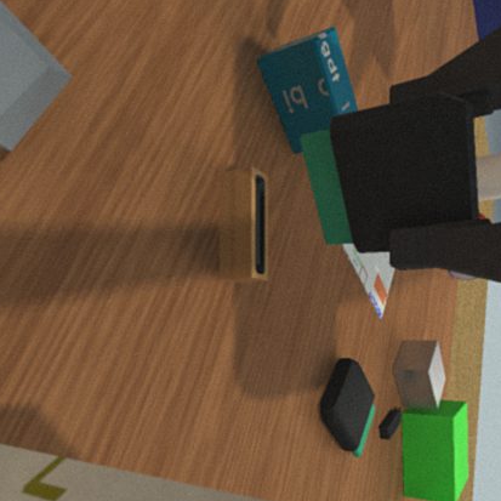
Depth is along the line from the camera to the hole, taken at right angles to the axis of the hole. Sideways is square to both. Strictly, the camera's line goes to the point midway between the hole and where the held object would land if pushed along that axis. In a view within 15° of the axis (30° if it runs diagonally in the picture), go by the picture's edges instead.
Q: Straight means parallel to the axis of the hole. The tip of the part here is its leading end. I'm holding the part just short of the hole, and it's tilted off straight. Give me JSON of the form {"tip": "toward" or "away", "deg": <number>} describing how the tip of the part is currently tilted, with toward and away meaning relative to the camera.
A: {"tip": "away", "deg": 3}
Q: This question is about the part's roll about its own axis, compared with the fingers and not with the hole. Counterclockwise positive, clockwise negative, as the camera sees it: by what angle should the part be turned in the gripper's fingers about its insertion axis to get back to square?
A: -31°
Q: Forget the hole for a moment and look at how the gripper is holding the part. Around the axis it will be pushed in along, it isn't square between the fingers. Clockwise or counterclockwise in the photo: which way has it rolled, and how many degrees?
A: counterclockwise, 31 degrees
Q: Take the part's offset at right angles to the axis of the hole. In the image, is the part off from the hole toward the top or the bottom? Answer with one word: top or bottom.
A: top
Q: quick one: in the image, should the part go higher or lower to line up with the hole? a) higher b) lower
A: b
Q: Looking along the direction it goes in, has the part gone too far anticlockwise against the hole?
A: Yes
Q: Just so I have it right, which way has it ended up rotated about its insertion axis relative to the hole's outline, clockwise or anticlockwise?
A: Anticlockwise
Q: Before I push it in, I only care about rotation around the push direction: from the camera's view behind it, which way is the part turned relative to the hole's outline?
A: Counterclockwise
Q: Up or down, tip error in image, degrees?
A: Up 2°
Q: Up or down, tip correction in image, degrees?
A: Down 2°
